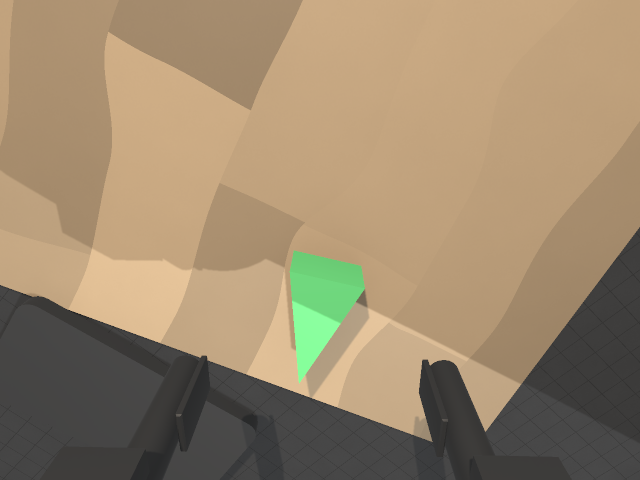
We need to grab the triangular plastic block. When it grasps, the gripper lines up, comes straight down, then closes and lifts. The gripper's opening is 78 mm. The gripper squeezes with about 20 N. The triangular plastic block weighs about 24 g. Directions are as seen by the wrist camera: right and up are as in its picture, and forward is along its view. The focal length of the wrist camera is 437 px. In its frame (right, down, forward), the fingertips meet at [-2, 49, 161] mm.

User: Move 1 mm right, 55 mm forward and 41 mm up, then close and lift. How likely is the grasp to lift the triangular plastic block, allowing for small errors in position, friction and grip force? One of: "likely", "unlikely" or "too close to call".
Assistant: too close to call
